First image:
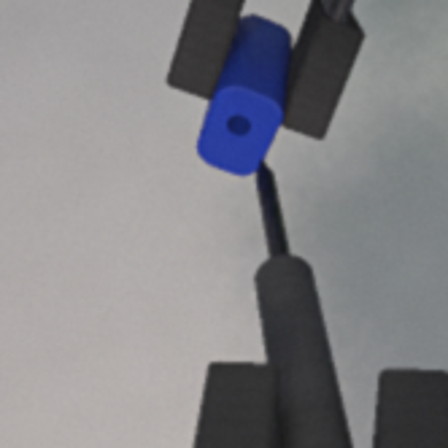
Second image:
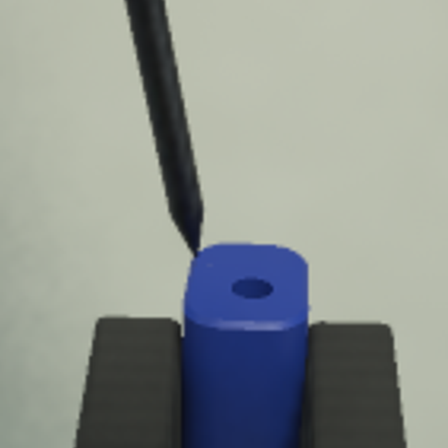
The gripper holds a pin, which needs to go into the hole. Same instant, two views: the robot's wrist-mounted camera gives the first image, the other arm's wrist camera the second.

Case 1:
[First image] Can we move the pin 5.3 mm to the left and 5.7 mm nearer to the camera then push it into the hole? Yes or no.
No. Swing the pin's rear end 10.7 deg to the left and 2.9 deg further from the camera, pivoting on its tip. Then make that move, and slide it straight in.
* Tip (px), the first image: [261, 160]
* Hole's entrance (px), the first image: [238, 125]
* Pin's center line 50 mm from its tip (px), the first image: [296, 344]
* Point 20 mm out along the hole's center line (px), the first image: [225, 187]
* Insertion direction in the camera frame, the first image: [0.03, -0.66, 0.75]
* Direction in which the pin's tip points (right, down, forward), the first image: [-0.17, -0.65, 0.74]
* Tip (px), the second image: [195, 256]
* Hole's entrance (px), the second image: [252, 288]
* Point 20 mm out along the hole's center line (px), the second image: [260, 105]
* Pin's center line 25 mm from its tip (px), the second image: [151, 35]
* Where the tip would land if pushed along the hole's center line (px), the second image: [195, 265]
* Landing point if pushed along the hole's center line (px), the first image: [262, 157]
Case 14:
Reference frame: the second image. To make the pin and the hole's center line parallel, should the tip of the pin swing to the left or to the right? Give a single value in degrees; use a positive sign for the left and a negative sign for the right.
+10.2
